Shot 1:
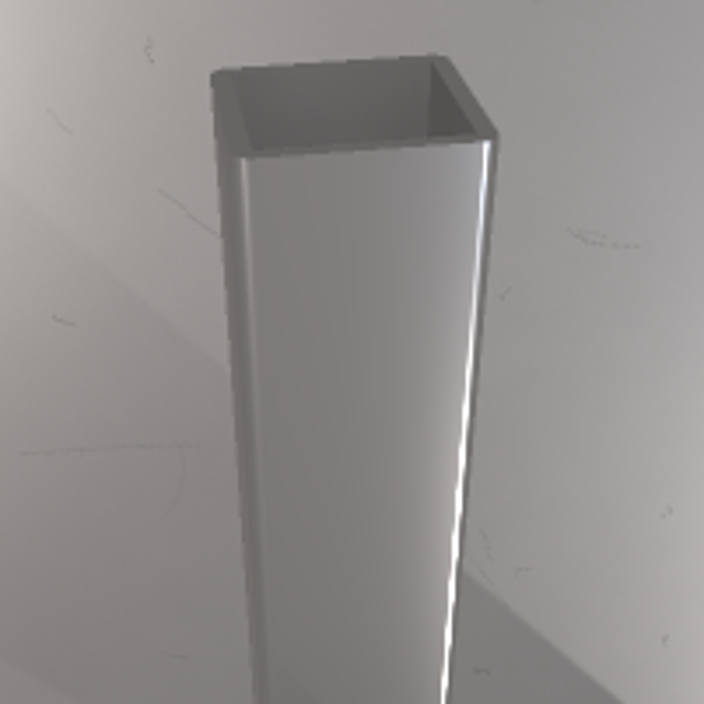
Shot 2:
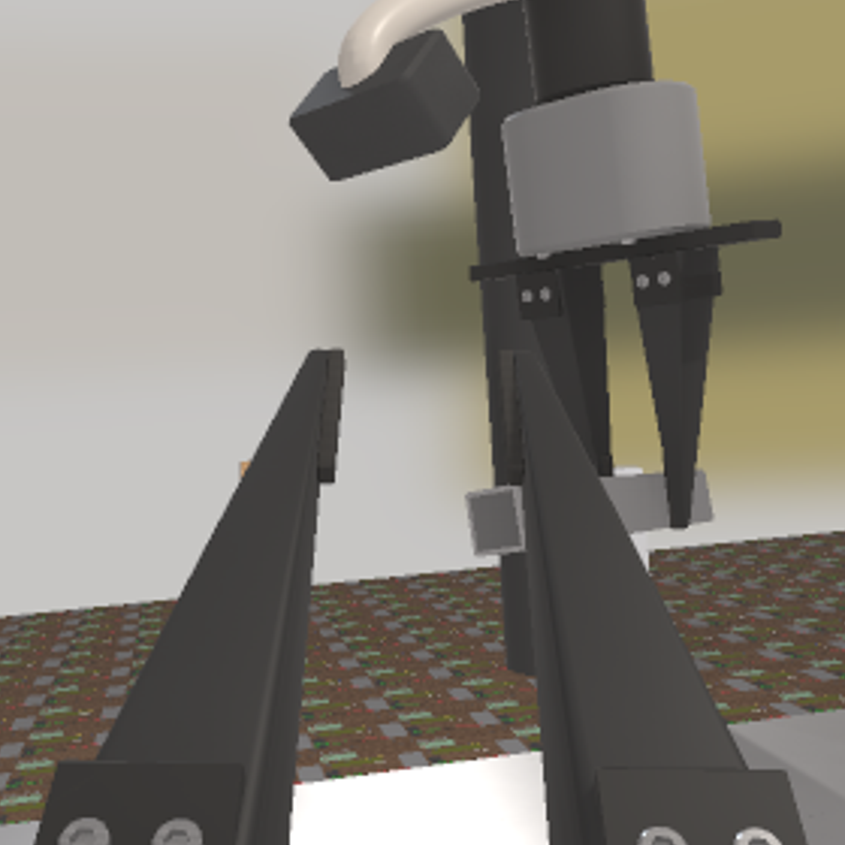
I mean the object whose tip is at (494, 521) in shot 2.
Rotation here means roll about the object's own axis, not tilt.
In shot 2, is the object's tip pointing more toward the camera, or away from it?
toward

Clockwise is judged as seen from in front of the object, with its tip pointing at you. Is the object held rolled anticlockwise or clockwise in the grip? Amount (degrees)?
anticlockwise, 9.2 degrees

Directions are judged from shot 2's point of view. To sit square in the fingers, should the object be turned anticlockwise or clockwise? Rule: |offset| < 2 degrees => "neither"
clockwise

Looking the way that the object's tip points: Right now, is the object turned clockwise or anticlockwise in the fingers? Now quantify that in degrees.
clockwise, 9.2 degrees
